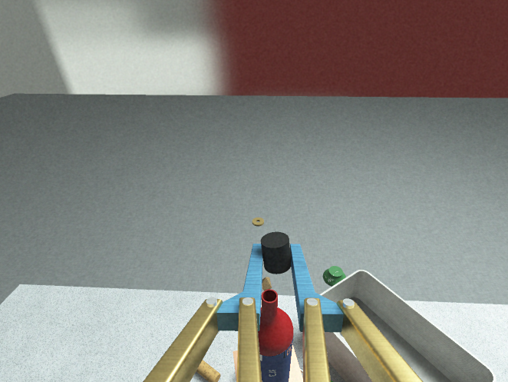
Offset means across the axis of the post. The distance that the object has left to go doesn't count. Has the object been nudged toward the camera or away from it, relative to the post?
Toward it
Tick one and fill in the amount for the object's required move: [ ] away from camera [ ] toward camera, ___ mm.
Away from camera, 9.7 mm
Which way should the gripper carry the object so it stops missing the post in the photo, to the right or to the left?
It should carry it to the left.
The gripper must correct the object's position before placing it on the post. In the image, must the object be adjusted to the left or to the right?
To the left
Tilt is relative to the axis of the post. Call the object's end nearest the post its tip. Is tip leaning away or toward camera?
toward
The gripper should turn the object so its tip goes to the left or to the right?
So the tip goes to the left.
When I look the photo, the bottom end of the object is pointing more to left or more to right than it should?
right
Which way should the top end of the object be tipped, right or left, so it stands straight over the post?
It should be tipped right.
